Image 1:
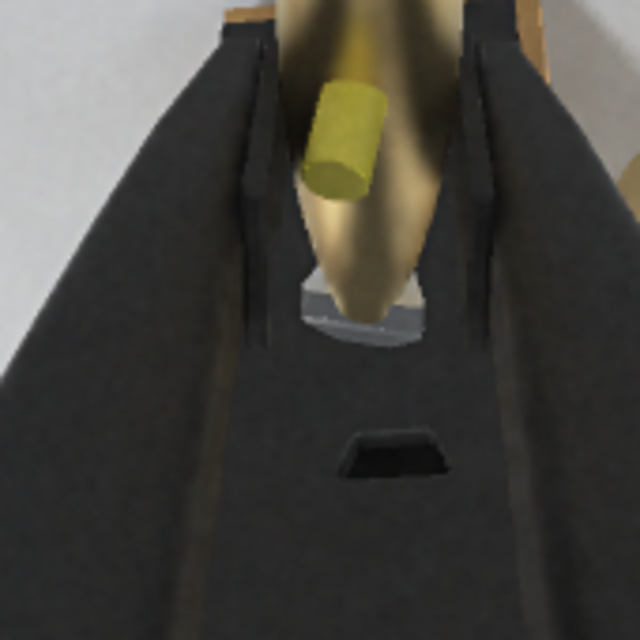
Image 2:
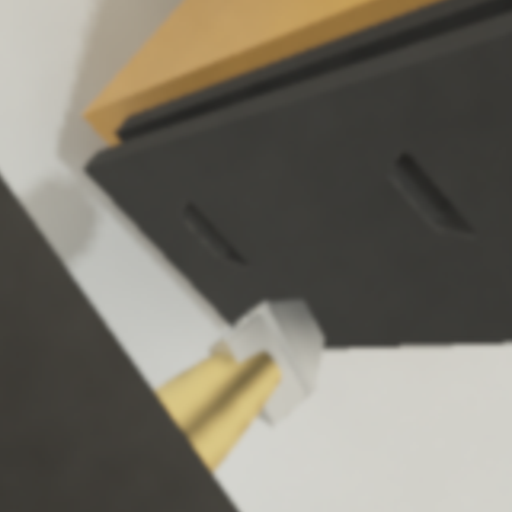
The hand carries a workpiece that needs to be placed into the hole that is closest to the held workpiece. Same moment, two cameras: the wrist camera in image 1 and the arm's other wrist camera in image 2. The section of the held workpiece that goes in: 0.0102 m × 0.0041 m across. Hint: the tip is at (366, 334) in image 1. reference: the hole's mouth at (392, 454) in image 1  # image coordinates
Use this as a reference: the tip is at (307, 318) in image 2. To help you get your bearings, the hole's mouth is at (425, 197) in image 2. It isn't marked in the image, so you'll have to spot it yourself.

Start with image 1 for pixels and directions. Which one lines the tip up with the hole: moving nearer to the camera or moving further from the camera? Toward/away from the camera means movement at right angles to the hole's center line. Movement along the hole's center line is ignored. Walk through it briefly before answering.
Image 1: tip at (366, 334), hole at (392, 454)
Image 2: tip at (307, 318), hole at (425, 197)
Let g be the gap along the axis, d the offset away from image 1's camera, and s the offset to the right in image 1
s ≈ 1.1 mm
In image 1 it looks 10.8 mm out along the axis: 0.45 g + 0.89 d - 0.01 s = 10.8
In image 2 it looks 15.0 mm out along the axis: 0.87 g + 0.49 d - 0.08 s = 15.0
Solving: g = 14.7 mm, d = 4.7 mm
Answer: nearer
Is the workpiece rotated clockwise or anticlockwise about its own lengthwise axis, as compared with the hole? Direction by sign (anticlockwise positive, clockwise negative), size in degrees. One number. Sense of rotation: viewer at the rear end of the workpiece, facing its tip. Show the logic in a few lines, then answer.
Across its tip, its midline runs from (340, 330) to (392, 338)
Matched to the hole, that would run from (339, 334) to (392, 334)
So it's rolled about 10° clockwise
Answer: -10
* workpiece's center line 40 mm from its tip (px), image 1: (369, 44)
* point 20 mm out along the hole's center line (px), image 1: (358, 351)
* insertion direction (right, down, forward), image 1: [0.15, 0.69, 0.71]
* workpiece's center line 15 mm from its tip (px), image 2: (194, 421)
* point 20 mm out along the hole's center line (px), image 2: (300, 357)
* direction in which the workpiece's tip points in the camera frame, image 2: [0.72, -0.62, 0.32]
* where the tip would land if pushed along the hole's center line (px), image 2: (396, 205)
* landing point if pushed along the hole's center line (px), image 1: (390, 410)
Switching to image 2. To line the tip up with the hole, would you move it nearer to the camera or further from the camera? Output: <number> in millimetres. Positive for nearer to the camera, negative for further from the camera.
4.4
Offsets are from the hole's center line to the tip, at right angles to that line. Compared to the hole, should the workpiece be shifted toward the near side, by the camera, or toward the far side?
Toward the near side, 4.4 mm.
